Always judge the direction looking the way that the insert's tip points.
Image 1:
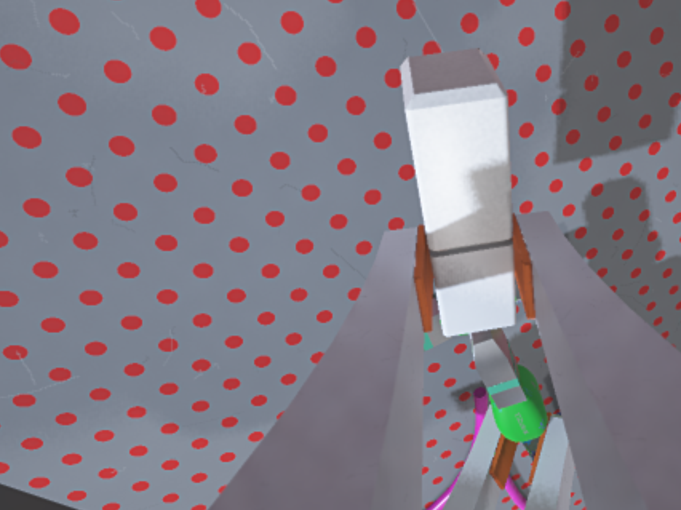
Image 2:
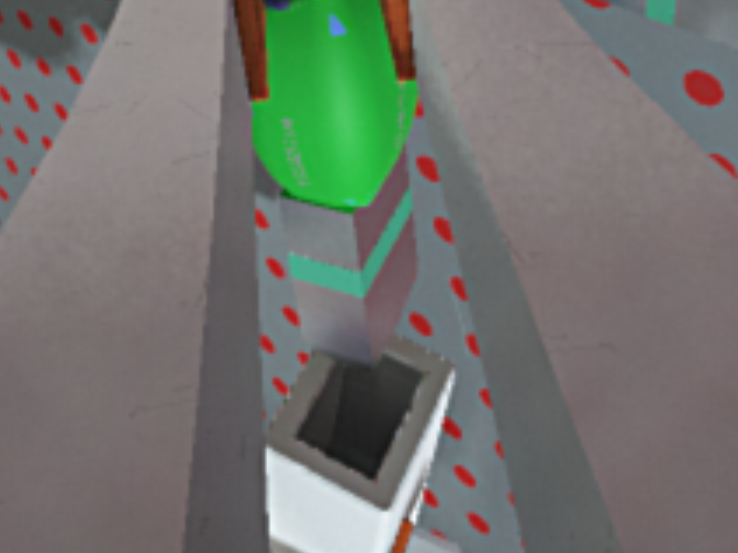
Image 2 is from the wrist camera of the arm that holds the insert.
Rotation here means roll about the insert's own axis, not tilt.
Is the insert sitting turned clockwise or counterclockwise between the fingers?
Clockwise
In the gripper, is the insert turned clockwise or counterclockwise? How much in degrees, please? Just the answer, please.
30° clockwise
